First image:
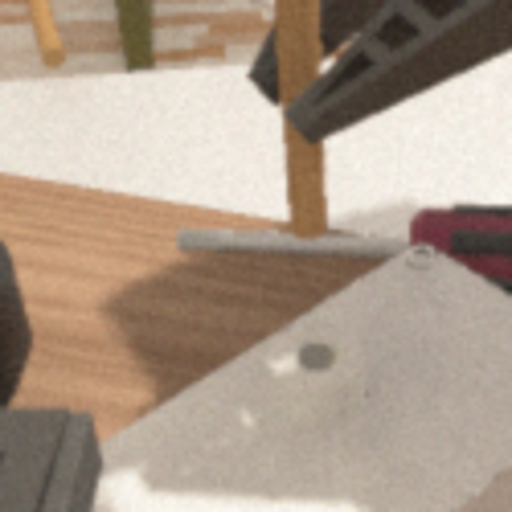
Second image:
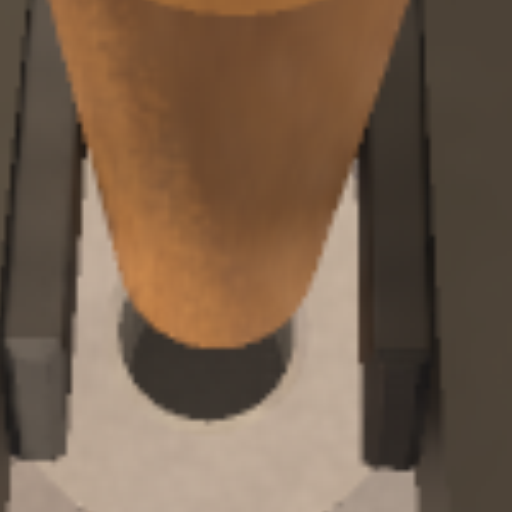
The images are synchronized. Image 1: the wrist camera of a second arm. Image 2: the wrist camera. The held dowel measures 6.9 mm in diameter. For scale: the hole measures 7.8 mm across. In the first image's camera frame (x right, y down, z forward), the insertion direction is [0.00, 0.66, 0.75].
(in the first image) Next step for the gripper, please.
It's lined up and straight, so guide it straight in.
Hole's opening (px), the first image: (316, 354)
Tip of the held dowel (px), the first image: (308, 227)
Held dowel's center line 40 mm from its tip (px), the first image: (297, 20)
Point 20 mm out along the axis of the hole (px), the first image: (312, 275)
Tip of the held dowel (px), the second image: (217, 247)
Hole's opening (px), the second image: (206, 331)
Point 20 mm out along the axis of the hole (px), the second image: (206, 281)
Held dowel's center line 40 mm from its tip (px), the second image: (225, 20)
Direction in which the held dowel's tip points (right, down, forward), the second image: [0.01, 0.19, 0.98]
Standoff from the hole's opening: 31 mm
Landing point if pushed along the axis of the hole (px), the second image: (215, 331)
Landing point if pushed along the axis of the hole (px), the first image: (315, 353)
